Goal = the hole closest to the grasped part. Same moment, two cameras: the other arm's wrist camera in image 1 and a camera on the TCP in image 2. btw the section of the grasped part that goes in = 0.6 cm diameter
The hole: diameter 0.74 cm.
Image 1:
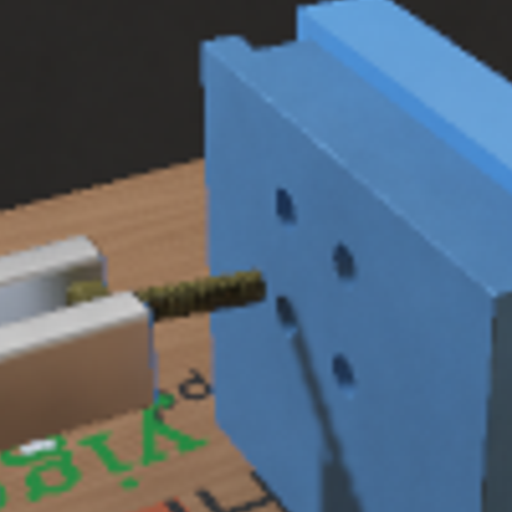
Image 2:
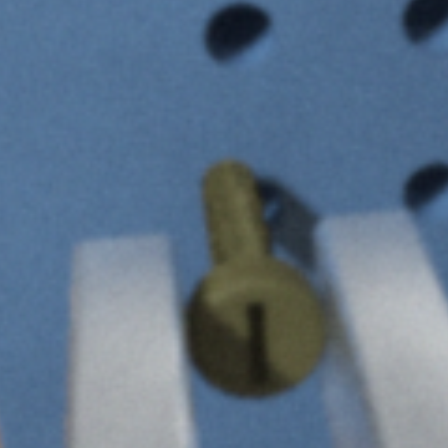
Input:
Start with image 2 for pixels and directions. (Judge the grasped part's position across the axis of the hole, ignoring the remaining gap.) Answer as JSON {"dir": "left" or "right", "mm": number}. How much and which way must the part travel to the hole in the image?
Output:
{"dir": "right", "mm": 2}

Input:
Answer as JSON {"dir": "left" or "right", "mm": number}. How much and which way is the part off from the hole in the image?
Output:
{"dir": "left", "mm": 2}

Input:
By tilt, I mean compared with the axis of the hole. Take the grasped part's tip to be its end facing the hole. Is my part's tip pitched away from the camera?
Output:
Yes.

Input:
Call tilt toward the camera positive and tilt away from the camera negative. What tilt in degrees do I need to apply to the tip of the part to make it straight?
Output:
+6°

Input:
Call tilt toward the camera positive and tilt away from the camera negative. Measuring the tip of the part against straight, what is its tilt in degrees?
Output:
-6°

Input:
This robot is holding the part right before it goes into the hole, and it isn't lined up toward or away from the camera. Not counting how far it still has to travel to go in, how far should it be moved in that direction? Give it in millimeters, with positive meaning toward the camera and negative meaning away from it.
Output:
-6 mm
